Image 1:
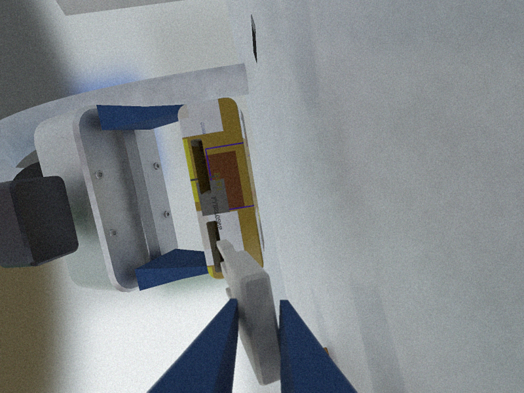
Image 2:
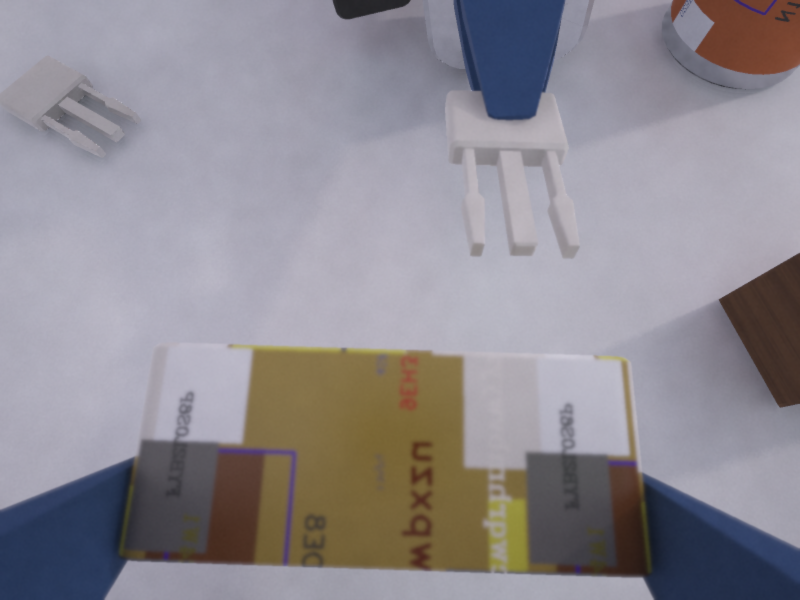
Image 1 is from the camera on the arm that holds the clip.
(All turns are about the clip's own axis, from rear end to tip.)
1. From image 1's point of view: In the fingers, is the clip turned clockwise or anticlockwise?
Anticlockwise
